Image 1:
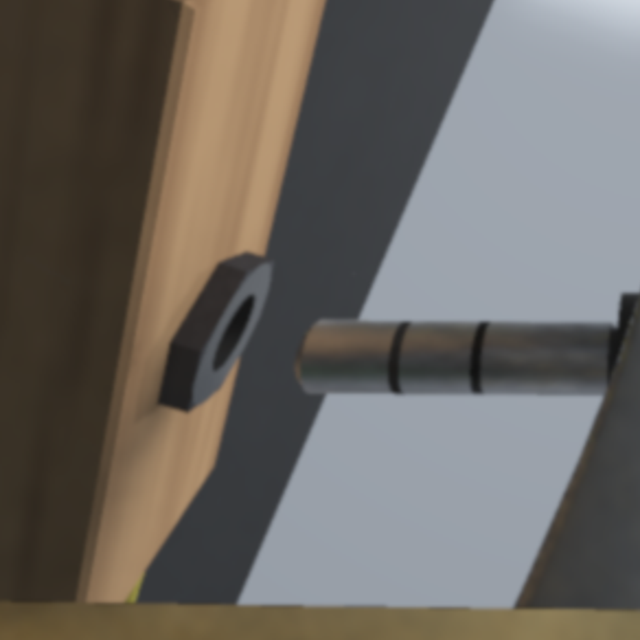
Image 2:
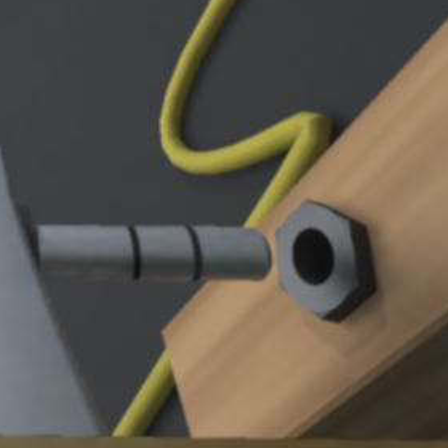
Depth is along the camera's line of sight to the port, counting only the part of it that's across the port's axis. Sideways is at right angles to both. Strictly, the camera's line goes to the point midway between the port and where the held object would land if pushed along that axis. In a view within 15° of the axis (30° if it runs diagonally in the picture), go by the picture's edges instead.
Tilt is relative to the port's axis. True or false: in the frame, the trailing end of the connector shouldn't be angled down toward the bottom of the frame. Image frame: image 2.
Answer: True
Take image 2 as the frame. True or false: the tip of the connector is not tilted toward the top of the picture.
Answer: False
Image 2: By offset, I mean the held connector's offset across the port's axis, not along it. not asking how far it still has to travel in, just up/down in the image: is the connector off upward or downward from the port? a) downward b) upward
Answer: a
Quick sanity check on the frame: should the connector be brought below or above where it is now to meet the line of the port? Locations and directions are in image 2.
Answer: Above
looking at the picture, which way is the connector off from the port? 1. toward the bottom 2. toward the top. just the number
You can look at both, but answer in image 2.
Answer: 1
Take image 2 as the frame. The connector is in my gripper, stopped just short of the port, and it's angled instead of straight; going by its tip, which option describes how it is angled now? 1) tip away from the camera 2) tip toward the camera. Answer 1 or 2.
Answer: 2
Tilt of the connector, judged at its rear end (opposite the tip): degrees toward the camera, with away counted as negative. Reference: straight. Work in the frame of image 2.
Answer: -16°
